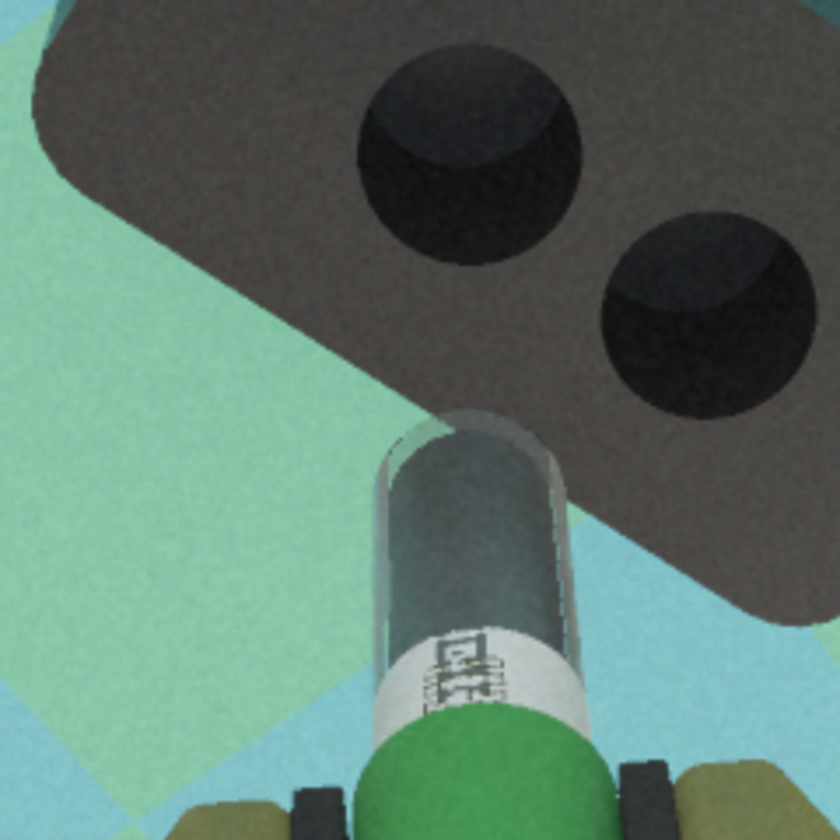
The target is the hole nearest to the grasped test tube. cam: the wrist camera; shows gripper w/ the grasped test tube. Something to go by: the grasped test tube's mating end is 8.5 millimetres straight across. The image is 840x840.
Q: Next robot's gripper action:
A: Swing the grasped test tube's back end 5.5° nearer to the camera, pivoting on its leading end. Shift the grasped test tube 1.2 mm to the right and 3.4 mm nearer to the camera. Then push it straight in.
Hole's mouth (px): [470, 156]
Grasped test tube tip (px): [468, 488]
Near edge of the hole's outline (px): [462, 44]
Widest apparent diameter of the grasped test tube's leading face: 173 px
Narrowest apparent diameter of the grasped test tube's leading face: 152 px
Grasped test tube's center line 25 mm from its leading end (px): [485, 808]
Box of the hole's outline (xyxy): [357, 44, 582, 265]
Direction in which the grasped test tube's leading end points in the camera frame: [-0.07, -0.62, 0.78]
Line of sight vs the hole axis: 17.8°
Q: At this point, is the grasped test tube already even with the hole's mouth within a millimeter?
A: No
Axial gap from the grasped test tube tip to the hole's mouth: 35.9 mm
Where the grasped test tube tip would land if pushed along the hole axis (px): [451, 219]
